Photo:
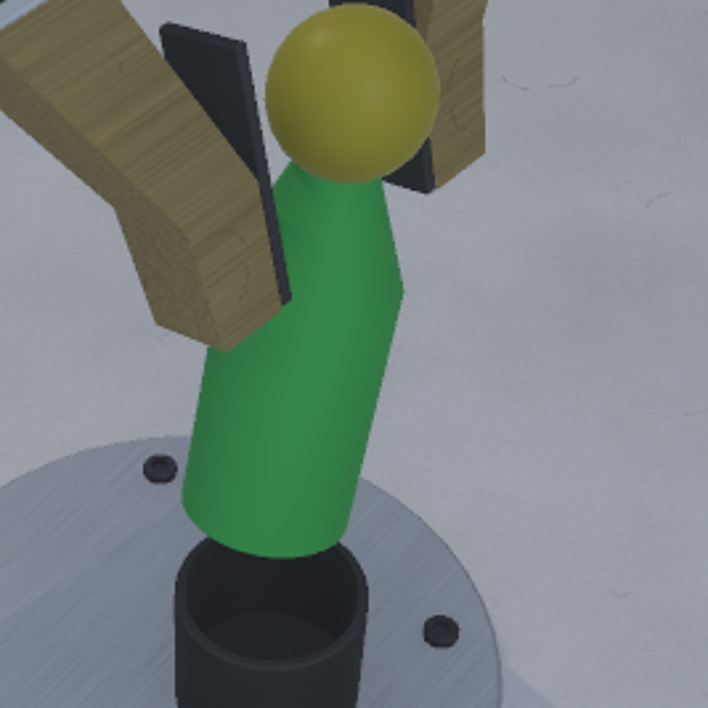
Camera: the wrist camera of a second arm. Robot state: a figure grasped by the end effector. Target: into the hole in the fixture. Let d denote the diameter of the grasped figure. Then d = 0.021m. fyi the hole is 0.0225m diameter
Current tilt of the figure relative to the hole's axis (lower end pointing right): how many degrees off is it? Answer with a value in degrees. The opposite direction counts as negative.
-7
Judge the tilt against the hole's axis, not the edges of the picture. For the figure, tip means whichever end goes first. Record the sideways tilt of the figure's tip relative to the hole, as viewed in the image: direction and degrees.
Left, 7°
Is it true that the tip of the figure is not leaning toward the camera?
No
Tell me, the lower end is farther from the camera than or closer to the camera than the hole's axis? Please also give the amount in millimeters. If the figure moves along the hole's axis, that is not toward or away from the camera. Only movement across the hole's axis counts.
Farther, 2.3 mm
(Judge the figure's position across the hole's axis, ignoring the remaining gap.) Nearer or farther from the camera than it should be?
farther
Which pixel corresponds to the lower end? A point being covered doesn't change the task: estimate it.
[264, 510]
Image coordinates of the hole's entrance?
[271, 590]
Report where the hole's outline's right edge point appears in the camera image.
[359, 595]
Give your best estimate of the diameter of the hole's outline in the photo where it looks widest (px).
175 px
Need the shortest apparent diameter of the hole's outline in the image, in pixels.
136 px
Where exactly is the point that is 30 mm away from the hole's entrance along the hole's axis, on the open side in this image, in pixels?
[280, 431]
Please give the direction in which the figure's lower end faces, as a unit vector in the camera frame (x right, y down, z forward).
[-0.13, 0.79, 0.60]
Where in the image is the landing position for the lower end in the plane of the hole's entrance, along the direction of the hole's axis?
[261, 576]
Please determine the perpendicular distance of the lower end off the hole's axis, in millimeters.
2.7 mm
